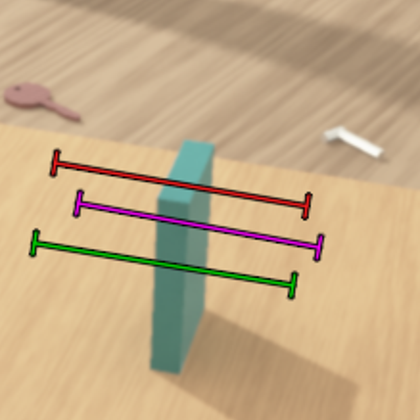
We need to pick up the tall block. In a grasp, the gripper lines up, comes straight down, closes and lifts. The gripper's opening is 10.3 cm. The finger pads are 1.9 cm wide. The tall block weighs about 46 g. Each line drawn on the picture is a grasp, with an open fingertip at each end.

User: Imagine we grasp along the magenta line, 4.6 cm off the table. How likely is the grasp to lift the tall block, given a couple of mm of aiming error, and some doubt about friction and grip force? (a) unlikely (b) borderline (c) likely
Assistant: c
